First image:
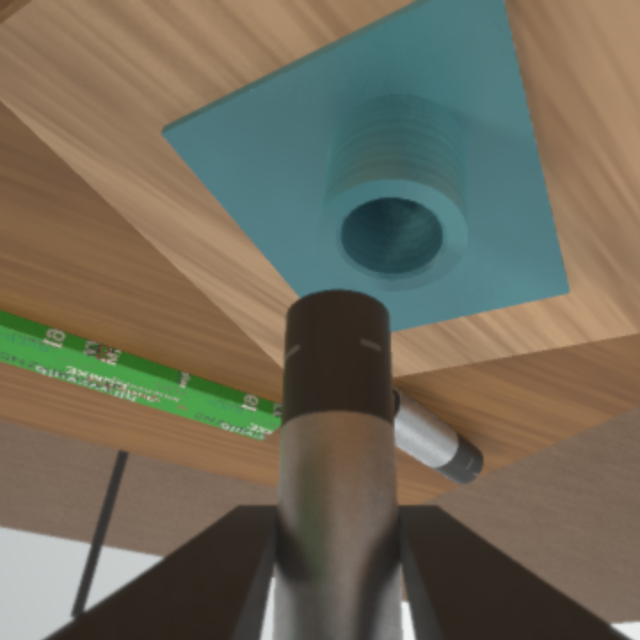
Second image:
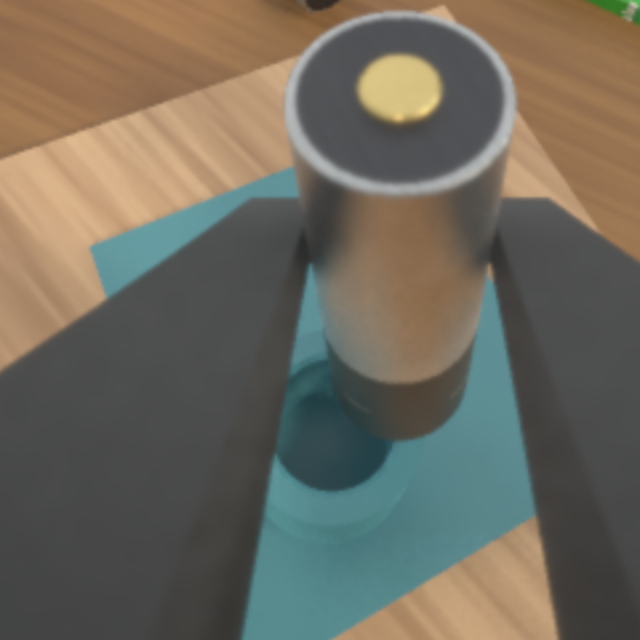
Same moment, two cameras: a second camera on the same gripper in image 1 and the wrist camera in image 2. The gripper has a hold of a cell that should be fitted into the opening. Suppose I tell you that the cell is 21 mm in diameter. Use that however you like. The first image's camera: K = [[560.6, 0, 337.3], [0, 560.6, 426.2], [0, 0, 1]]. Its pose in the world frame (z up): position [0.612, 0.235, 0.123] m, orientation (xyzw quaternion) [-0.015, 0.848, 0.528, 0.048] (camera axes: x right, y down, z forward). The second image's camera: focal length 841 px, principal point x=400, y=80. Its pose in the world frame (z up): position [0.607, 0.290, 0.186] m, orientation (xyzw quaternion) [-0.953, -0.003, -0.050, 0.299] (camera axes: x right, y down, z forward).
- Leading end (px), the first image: x=337, y=319
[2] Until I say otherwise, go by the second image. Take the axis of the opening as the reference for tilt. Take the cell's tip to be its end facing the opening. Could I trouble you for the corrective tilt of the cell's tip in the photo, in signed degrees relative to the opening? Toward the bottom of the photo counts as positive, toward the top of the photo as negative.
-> -4°
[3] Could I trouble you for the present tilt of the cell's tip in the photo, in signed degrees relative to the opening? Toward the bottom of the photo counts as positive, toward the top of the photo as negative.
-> +4°
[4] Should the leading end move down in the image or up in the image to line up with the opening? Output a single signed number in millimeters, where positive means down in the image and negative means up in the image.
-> 3.4
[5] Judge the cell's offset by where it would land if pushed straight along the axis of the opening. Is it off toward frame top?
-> Yes
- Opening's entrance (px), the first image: x=391, y=241
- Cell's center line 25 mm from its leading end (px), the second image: x=400, y=303
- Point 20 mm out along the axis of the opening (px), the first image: x=385, y=319
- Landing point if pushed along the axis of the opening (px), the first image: x=345, y=250
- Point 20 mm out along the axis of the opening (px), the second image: x=338, y=388
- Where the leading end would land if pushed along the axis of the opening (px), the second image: x=389, y=401
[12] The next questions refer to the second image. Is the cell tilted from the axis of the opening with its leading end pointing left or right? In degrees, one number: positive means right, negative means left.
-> 6
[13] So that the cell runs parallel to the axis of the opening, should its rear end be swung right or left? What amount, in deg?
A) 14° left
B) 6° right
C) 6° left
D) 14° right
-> B
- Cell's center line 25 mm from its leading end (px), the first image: x=337, y=434
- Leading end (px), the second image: x=400, y=370
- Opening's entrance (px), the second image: x=334, y=420
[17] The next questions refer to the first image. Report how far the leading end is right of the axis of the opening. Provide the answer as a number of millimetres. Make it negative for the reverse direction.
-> -9.4
